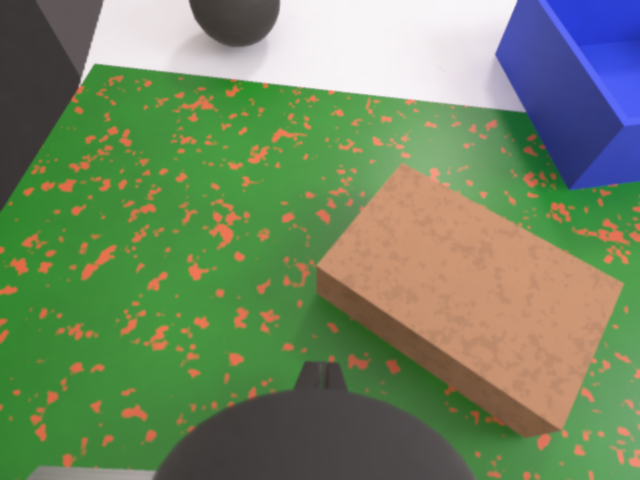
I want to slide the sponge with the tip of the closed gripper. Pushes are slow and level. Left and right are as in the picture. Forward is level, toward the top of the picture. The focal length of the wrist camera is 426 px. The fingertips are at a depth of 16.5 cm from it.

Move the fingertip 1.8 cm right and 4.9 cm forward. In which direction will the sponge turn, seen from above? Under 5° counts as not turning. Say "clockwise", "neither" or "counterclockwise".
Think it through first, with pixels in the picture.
The push goes from [321, 369] to [362, 257].
In the picture, it goes mostly up.
The center of mass is at [458, 288].
The push's line passes left of the center of mass.
Pushing up, left of the center of mass, turns it clockwise.
Answer: clockwise
